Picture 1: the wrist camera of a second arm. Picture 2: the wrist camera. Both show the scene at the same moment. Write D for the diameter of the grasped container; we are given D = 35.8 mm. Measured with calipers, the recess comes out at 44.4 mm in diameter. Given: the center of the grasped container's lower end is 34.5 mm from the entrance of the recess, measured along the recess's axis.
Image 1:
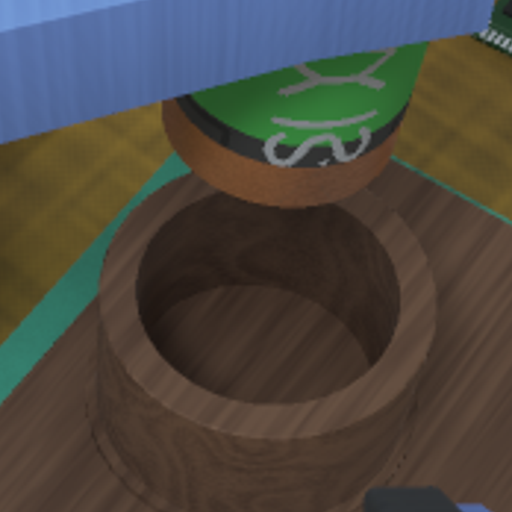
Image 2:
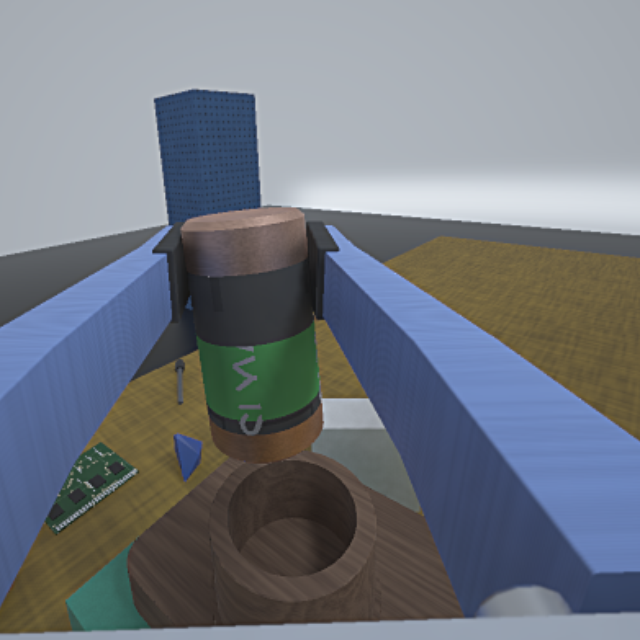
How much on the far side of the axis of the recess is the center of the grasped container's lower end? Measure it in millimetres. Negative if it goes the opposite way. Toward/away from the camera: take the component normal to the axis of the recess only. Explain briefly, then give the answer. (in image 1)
Image 1: lower end at (276,125), recess at (267,292)
Image 2: lower end at (268,428), recess at (291,509)
Let g be the gap along the axis, d the offset away from image 1's camera, and s the offset to the right in image 1
s ≈ -3.0 mm
In image 1 it looks 24.7 mm out along the axis: 0.59 g + 0.81 d + 0.01 s = 24.7
In image 2 it looks -6.2 mm across the axis (right is positive): -0.97 d + 0.22 s = -6.2
Solving: g = 34.1 mm, d = 5.7 mm
=> +5.7

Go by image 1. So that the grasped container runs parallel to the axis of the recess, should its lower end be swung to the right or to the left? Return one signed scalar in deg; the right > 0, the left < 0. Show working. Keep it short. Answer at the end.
Lower end at (276,125)
10 mm back along its center line: (288,76)
If it were straight, that would be at (284,79)
The difference has a component of 3.8 px to the right
At about 6.84 px/mm, that's 3.8 / 6.84 = 0.6 mm
Its rear end leans asin(0.6 / 10) = 3° that way, so its lower end points to the left
=> +3

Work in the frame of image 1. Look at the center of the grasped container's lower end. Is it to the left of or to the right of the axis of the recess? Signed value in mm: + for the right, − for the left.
-3.0

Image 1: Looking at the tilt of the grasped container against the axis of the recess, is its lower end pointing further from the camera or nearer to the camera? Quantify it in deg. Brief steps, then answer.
Lower end at (276,125)
10 mm back along its center line: (288,76)
If it were straight, that would be at (284,79)
The difference has a component of 3.7 px further from the camera
At about 5.29 px/mm, that's 3.7 / 5.29 = 0.7 mm
Its rear end leans asin(0.7 / 10) = 4° that way, so its lower end points nearer to the camera
=> nearer, 4°

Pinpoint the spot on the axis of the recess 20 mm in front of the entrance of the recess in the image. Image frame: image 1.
(280,217)

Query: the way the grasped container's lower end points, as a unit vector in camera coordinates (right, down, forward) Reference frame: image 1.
[-0.06, 0.48, 0.88]

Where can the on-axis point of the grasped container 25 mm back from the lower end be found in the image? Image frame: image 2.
(259,355)

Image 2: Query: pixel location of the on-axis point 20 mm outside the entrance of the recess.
(289,461)

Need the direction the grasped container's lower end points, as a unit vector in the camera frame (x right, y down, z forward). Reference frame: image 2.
[0.11, 0.98, 0.17]

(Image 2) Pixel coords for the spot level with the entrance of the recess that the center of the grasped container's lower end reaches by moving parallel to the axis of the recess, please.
(273,514)

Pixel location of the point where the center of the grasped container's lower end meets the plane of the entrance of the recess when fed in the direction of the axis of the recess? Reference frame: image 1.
(254,262)

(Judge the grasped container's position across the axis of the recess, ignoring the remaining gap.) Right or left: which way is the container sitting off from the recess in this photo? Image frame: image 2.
left

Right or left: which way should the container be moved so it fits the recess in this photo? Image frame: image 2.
right

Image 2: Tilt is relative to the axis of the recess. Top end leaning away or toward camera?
away

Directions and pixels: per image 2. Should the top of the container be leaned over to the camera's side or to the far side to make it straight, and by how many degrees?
To the camera's side, 4 degrees.
